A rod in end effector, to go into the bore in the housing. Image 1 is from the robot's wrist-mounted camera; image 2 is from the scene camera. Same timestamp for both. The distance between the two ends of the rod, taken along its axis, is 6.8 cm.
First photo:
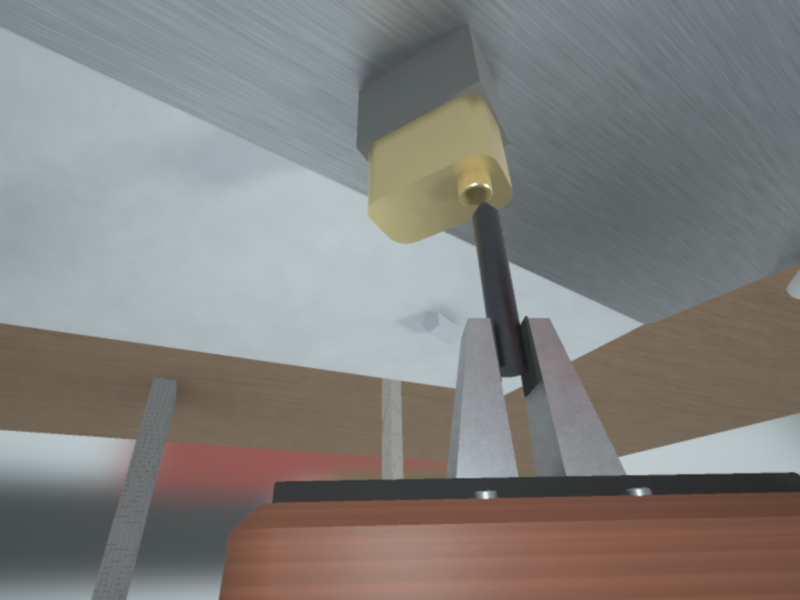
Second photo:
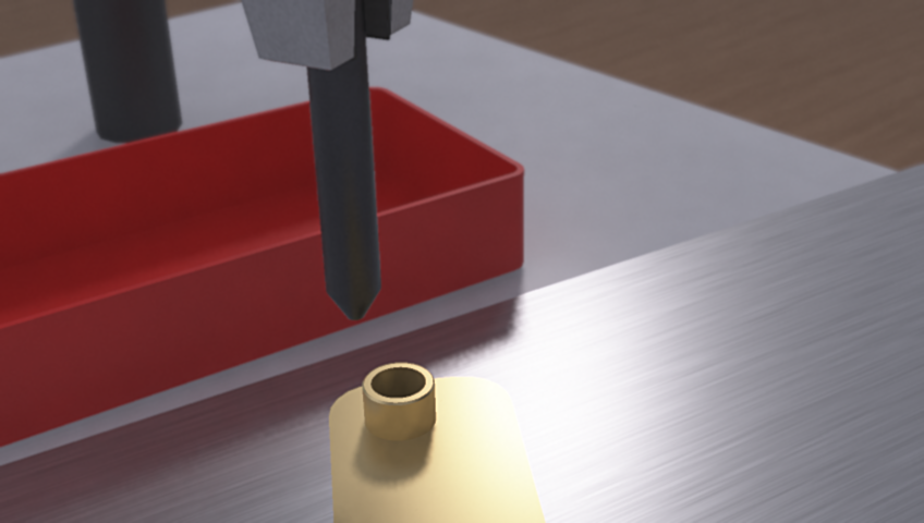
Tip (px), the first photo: x=483, y=204
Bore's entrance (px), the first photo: x=475, y=196
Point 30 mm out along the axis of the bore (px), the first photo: x=484, y=254
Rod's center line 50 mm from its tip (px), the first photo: x=502, y=318
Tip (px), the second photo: x=355, y=316
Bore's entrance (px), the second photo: x=398, y=382
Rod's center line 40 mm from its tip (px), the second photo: x=340, y=115
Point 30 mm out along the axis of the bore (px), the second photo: x=390, y=241
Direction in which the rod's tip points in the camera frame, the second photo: [0.02, 0.88, 0.48]
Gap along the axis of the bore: 12.5 mm
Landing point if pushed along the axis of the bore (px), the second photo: x=359, y=371
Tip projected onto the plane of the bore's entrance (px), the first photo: x=479, y=181
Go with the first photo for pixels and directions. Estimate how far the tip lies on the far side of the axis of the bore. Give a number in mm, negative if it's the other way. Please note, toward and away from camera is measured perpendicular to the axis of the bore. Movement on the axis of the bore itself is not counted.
-8.1
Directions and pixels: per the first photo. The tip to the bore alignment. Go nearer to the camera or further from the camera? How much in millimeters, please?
Further, 8.1 mm
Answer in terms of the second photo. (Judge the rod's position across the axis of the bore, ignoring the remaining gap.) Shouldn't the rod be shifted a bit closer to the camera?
Yes
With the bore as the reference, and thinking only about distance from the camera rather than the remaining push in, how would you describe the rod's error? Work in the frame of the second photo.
Further from the camera than the target
